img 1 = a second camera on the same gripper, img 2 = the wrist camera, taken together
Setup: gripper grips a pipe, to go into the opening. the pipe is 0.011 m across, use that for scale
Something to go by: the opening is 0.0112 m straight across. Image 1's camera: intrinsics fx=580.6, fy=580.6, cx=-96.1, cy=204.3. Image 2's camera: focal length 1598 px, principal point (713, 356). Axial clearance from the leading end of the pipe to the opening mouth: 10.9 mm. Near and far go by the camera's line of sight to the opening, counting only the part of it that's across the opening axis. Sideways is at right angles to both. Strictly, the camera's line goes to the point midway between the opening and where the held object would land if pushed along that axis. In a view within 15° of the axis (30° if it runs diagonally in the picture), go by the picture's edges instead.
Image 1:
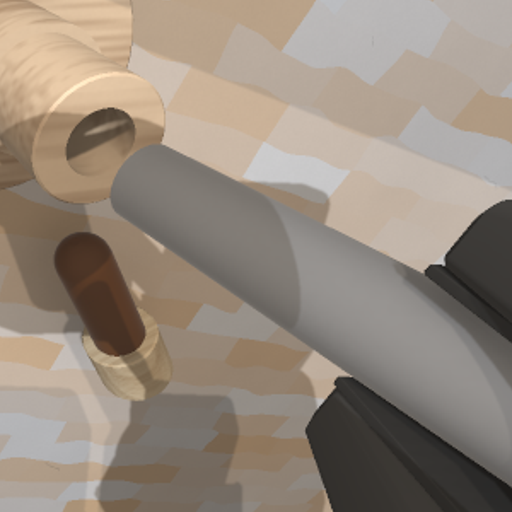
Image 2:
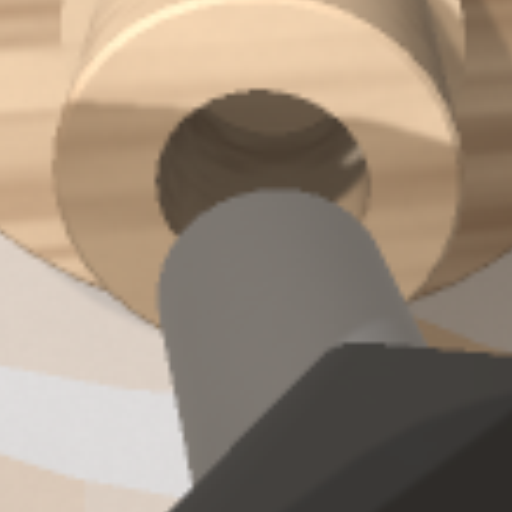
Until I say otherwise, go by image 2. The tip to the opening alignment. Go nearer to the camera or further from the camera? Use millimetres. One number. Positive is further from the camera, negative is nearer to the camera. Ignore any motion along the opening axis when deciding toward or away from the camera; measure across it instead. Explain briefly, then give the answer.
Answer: Image 2: tip at (275, 294), opening at (265, 187)
Image 1: tip at (144, 182), opening at (100, 143)
Let g be the gap along the axis, d the offset away from image 2's camera, and s the offset to the right in image 2
s ≈ 0.6 mm
In image 2 it looks 5.2 mm out along the axis: 0.42 g + 0.91 d - 0.01 s = 5.2
In image 1 it looks 7.7 mm out along the axis: 0.64 g + 0.38 d + 0.67 s = 7.7
Solving: g = 11.0 mm, d = 0.6 mm
Answer: -0.6
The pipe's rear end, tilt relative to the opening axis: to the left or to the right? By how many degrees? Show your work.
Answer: Tip at (275, 294)
10 mm back along its center line: (308, 389)
If it were straight, that would be at (273, 402)
The difference has a component of 34.3 px to the right
At about 23.68 px/mm, that's 34.3 / 23.68 = 1.4 mm
Its rear end leans asin(1.4 / 10) = 8° that way, so its tip points to the left
Answer: 8° right
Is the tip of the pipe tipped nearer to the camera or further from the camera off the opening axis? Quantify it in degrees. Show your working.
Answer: Tip at (275, 294)
10 mm back along its center line: (308, 389)
If it were straight, that would be at (273, 402)
The difference has a component of 12.2 px nearer to the camera
At about 19.49 px/mm, that's 12.2 / 19.49 = 0.6 mm
Its rear end leans asin(0.6 / 10) = 3° that way, so its tip points further from the camera
Answer: 3° further
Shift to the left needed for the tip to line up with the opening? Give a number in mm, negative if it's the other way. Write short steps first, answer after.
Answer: Tip at (275, 294), opening at (265, 187)
Gap along the axis ≈ 10.9 mm
Pushed straight in, it lands at (277, 200)
Its miss has a component of 12.3 px to the right
Scale that way ≈ 19.1 px/mm
Offset = 12.3 / 19.1 = 0.6 mm
Answer: 0.6
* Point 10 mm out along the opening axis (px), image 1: (138, 174)
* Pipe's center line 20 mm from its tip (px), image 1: (276, 260)
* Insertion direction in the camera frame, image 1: [-0.22, -0.50, 0.83]
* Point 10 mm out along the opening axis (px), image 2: (262, 272)
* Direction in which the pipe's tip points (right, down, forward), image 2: [-0.37, -0.45, 0.82]
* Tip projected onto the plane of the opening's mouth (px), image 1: (103, 147)
